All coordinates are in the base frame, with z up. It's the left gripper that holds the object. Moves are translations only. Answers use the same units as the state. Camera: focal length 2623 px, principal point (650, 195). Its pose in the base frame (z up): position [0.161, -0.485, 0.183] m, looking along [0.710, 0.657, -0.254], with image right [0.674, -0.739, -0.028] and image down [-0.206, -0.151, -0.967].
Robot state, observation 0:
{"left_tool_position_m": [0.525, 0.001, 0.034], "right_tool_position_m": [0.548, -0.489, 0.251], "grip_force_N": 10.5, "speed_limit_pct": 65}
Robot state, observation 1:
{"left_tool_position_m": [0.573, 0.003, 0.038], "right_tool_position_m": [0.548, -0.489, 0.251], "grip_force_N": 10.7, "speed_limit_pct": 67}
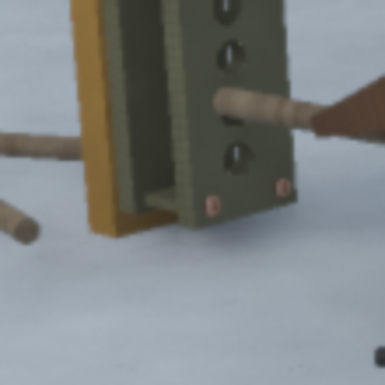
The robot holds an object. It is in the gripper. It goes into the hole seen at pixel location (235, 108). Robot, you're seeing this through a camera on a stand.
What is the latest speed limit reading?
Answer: 67%

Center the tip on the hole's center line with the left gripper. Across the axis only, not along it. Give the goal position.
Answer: [0.578, 0.003, 0.035]
